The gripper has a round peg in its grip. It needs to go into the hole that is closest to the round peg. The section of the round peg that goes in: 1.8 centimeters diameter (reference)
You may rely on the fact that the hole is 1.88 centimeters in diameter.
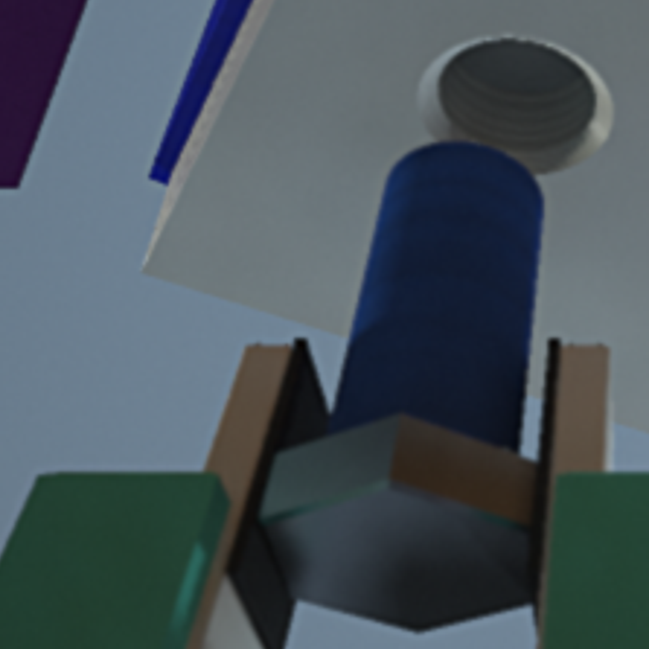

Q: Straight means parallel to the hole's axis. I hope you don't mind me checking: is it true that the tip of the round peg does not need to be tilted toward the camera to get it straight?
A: No
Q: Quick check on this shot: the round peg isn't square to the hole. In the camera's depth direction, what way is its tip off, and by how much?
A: Away from the camera, 7.0°
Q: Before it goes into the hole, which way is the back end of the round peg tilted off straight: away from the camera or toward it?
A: The back end is tilted 7.0° toward the camera.
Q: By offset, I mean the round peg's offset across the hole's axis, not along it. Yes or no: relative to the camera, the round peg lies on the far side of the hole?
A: Yes
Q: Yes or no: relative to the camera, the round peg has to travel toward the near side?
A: Yes
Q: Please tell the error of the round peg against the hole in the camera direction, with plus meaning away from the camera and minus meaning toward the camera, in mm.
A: +3.4 mm
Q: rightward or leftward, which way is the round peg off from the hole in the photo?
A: leftward
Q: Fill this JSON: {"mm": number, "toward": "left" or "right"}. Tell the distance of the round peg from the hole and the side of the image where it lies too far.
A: {"mm": 4.6, "toward": "left"}
